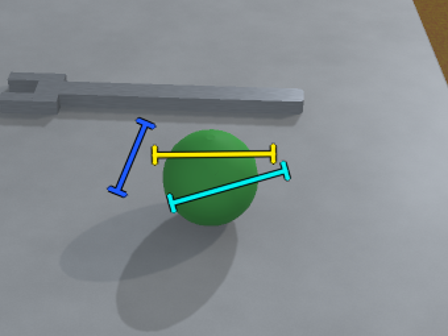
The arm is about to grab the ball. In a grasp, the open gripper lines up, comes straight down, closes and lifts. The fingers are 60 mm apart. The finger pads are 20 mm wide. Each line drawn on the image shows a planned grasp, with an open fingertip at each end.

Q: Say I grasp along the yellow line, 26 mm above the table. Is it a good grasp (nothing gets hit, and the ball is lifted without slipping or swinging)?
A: Yes.
